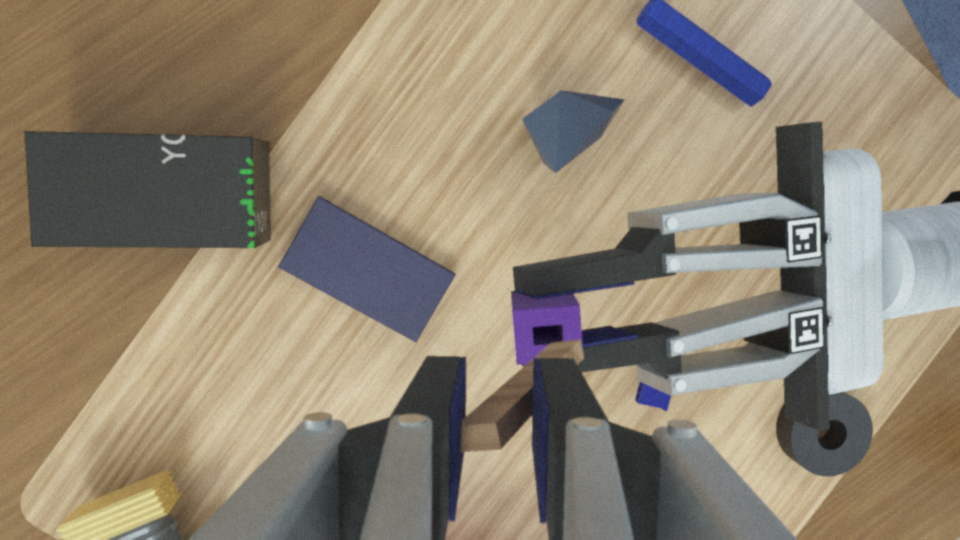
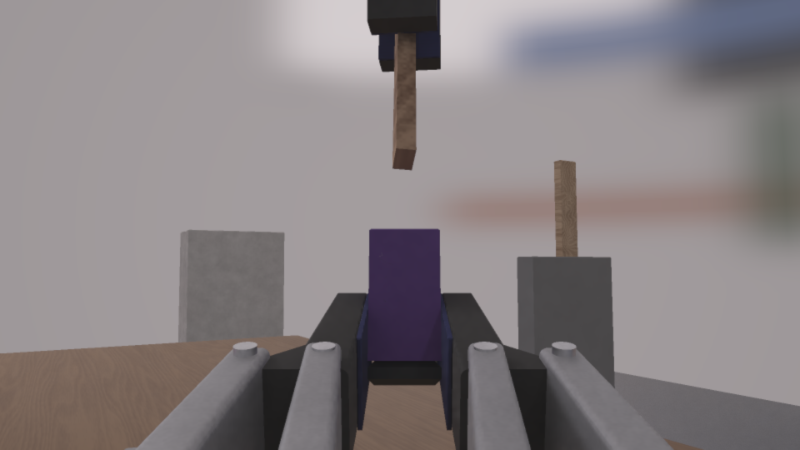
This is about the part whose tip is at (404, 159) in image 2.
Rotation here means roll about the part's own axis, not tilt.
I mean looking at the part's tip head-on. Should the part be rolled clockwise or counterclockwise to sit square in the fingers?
Counterclockwise
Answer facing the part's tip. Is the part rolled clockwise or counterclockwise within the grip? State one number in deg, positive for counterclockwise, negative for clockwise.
-13.2
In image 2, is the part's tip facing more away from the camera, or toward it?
Toward
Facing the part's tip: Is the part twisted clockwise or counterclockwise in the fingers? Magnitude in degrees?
13.2° clockwise
